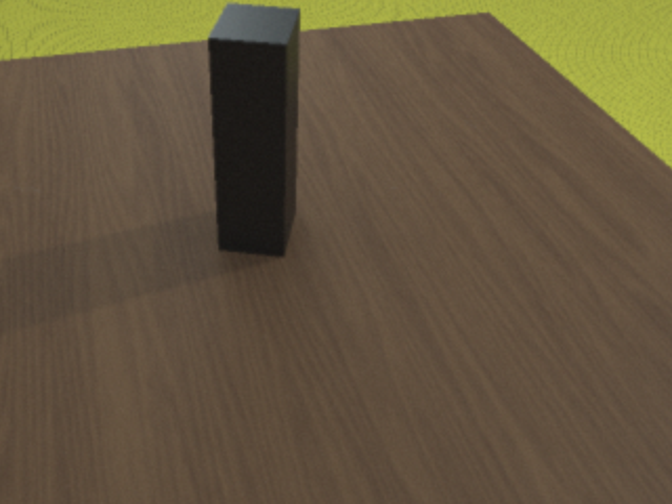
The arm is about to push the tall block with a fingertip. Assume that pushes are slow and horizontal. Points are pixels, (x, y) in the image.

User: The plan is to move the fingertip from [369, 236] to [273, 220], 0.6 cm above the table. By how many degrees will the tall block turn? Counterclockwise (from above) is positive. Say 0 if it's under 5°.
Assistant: 0
